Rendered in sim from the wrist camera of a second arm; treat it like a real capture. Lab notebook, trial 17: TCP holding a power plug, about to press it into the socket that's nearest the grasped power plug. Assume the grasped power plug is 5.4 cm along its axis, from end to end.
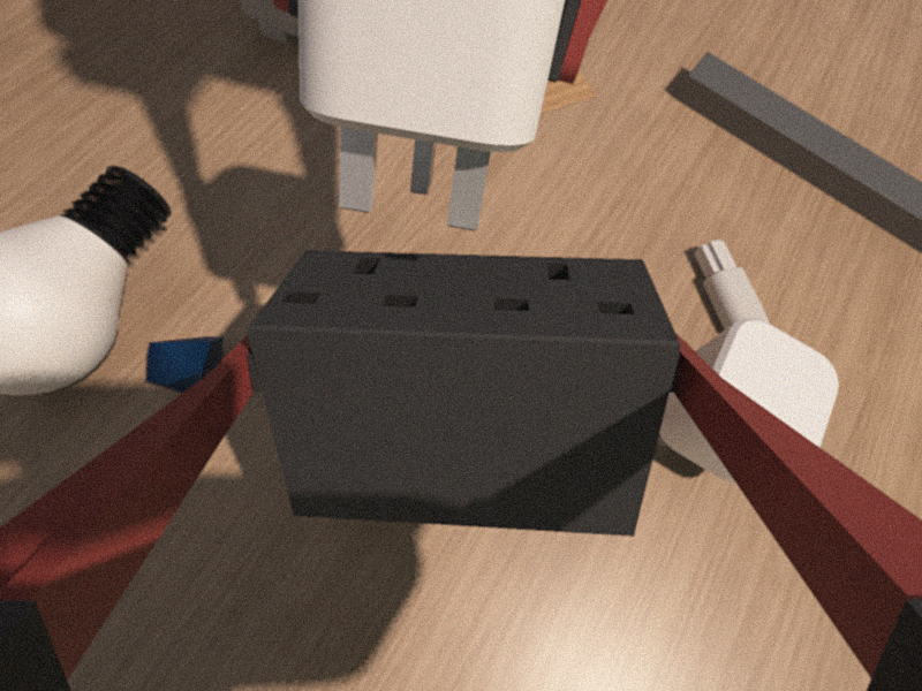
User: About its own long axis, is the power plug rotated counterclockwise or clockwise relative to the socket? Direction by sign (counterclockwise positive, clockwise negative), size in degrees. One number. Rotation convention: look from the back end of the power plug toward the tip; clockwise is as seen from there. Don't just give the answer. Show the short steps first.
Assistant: Across its tip, its midline runs from (352, 189) to (479, 211)
Matched to the socket, that would run from (352, 189) to (479, 211)
So it's rolled about 0°
So: 0
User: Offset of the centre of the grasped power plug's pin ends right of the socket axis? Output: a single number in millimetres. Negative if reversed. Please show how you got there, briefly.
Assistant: Tip at (416, 200), socket at (360, 279)
Gap along the axis ≈ 18.0 mm
Pushed straight in, it lands at (420, 274)
Its miss has a component of 60.0 px right
Scale that way ≈ 4.28 px/mm
Offset = 60.0 / 4.28 = 14.0 mm
So: 14.0
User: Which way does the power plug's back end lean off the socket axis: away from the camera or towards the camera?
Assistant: Towards
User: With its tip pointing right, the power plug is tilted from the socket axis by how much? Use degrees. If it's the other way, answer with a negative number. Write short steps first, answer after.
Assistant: Tip at (416, 200)
30 mm back along its center line: (431, 49)
If it were straight, that would be at (408, 46)
The difference has a component of 22.6 px right
At about 5.26 px/mm, that's 22.6 / 5.26 = 4.3 mm
Its back end leans asin(4.3 / 30) = 8° that way, so its tip points left
So: -8
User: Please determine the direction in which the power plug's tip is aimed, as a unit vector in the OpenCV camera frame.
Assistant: [-0.14, 0.81, 0.57]
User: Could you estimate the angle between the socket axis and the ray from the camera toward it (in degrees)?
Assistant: 64°
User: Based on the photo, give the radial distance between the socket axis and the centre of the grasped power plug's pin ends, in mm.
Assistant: 14.0 mm
